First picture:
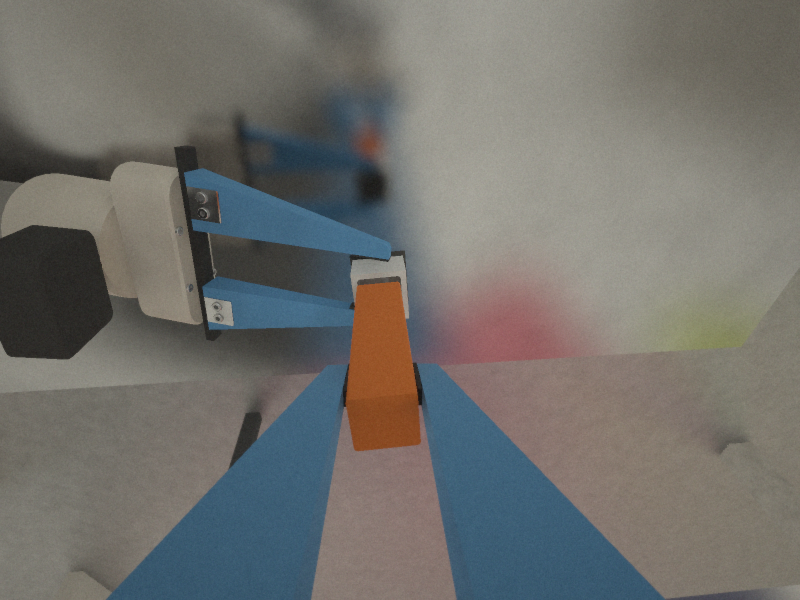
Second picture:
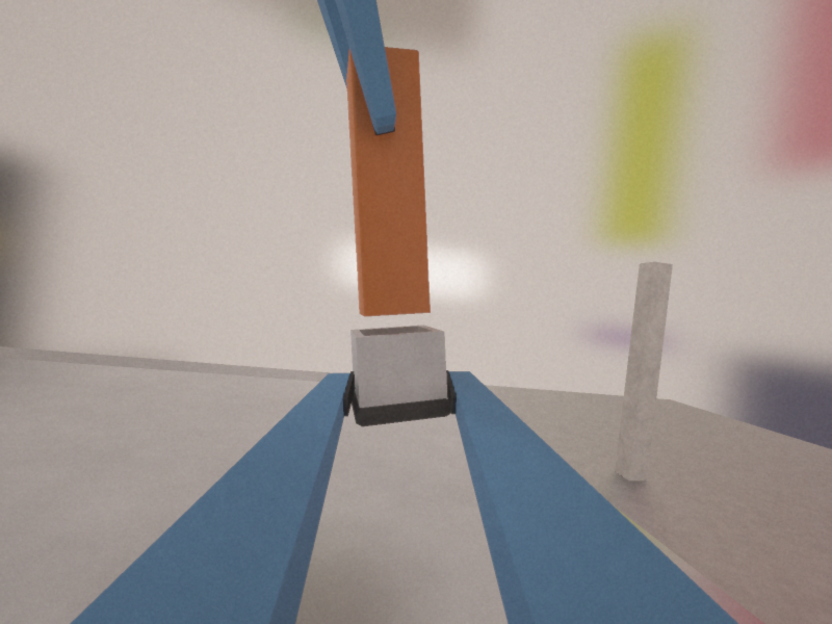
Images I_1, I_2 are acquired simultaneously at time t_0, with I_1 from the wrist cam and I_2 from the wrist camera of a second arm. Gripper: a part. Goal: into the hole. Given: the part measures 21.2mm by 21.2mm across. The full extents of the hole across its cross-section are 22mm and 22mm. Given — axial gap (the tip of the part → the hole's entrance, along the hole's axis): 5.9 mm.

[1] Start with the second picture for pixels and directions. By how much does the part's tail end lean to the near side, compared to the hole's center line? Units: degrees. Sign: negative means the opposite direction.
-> 0

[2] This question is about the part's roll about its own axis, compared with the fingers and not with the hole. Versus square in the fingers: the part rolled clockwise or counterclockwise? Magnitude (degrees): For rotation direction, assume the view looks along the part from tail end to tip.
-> 5° counterclockwise

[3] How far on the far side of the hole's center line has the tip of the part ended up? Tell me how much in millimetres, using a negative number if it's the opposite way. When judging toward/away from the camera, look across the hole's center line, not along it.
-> -0.4

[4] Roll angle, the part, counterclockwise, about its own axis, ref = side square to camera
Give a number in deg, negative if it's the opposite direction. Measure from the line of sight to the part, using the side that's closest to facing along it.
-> 9

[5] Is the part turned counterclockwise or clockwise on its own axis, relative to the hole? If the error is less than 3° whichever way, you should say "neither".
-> neither

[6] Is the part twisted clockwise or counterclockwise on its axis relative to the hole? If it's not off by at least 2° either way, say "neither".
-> neither
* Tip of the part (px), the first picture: (380,302)
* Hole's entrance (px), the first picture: (380,297)
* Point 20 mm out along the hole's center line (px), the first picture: (381,316)
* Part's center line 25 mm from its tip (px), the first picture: (381,328)
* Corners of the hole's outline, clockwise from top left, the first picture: (356,279), (400,275), (403,314), (361,318)
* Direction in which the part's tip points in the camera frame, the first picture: [-0.06, -0.45, 0.89]
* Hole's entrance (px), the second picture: (393,330)
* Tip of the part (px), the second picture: (393,313)
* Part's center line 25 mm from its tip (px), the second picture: (389,238)
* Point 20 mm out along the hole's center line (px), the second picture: (390,271)
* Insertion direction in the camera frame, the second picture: [0.05, 1.00, 0.05]
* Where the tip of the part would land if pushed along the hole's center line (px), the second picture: (393,330)
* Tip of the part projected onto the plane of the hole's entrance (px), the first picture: (380,297)
